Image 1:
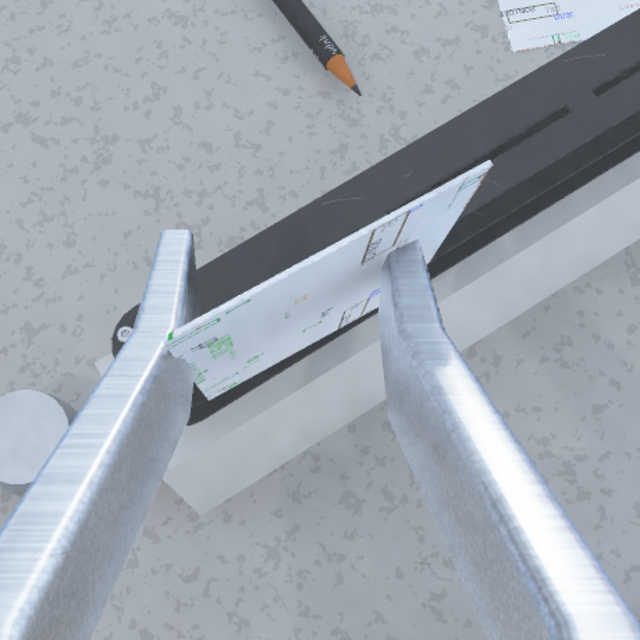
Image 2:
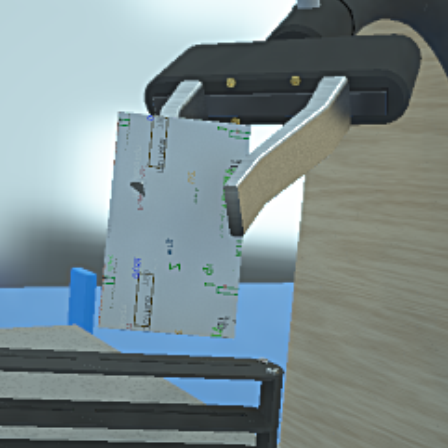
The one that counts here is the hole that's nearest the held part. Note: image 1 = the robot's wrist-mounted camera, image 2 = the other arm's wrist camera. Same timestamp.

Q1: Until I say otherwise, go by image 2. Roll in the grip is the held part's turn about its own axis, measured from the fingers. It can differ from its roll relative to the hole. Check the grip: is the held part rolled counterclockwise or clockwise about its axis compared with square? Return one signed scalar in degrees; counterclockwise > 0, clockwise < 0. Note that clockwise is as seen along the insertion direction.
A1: 29

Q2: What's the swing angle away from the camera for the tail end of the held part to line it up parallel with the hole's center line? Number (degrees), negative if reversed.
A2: -9

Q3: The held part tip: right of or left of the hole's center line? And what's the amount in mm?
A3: left, 4.2 mm

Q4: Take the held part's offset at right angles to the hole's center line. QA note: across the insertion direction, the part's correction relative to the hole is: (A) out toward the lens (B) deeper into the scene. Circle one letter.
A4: A

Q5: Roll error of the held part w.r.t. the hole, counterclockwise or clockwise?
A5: clockwise
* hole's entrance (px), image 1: (265, 290)
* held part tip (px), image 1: (310, 342)
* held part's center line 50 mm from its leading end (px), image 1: (319, 299)
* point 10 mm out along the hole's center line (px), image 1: (262, 275)
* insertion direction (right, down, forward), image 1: [0.05, 0.33, 0.94]
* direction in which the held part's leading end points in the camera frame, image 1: [-0.01, 0.19, 0.98]
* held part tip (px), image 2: (166, 333)
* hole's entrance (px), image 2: (175, 362)
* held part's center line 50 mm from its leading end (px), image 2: (177, 207)
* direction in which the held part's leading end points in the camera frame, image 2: [-0.09, 0.99, -0.09]
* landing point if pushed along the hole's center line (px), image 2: (165, 348)
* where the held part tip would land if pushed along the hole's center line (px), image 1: (311, 349)

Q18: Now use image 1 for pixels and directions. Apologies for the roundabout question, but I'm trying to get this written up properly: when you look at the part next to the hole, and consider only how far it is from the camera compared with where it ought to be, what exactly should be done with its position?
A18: Move it farther from the camera

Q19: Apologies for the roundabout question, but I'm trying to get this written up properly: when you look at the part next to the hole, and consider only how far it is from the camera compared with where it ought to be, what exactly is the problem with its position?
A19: It's too close to the camera
